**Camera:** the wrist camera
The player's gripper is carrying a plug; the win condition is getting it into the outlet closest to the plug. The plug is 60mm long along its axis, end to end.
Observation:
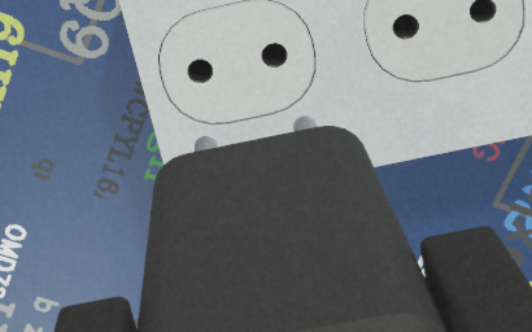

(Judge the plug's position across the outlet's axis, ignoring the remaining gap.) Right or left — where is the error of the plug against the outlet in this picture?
Right
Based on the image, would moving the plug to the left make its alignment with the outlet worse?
No
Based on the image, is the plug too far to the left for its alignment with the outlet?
No
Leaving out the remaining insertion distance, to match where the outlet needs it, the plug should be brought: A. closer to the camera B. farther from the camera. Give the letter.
B
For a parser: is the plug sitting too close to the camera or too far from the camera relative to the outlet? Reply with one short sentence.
It is too close to the camera.
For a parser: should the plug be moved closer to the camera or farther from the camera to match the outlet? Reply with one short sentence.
It should be moved farther from the camera.
